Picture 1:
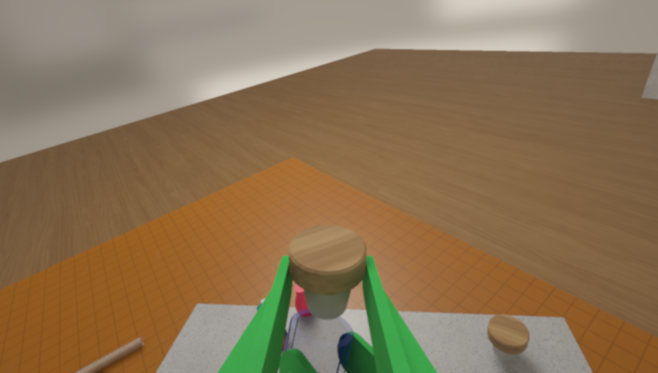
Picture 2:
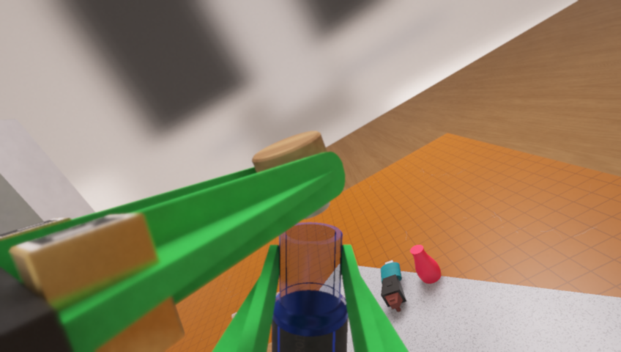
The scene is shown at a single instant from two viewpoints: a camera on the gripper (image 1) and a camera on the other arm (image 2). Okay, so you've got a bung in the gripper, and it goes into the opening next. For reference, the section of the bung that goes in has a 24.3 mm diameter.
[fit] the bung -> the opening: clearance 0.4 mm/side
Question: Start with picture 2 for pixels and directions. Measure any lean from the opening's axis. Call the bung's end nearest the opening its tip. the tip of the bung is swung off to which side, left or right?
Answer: right
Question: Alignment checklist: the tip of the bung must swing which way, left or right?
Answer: left
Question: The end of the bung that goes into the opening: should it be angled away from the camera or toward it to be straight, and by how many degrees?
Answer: Toward the camera, 9°
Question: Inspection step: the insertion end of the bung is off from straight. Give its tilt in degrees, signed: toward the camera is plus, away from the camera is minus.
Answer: -9°
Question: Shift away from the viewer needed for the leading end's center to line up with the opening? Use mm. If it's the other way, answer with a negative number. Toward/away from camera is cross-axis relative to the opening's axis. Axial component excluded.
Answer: 0
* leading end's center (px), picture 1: (327, 303)
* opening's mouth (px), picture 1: (322, 326)
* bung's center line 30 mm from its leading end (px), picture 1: (327, 254)
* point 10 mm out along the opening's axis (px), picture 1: (326, 307)
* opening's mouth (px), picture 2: (310, 231)
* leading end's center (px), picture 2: (311, 208)
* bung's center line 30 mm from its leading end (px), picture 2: (289, 153)
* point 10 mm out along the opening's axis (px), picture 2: (311, 212)
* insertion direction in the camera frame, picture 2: [-0.01, 0.99, 0.16]
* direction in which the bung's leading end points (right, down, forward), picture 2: [0.35, 0.89, 0.29]
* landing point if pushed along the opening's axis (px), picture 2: (311, 231)
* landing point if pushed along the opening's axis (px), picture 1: (322, 325)
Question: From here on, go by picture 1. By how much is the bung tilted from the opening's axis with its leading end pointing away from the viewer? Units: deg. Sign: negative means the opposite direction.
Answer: +21
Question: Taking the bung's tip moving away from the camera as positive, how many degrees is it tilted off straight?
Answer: 21°
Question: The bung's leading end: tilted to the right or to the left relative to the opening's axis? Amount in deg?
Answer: right, 9°
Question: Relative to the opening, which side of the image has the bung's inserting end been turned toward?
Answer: Right
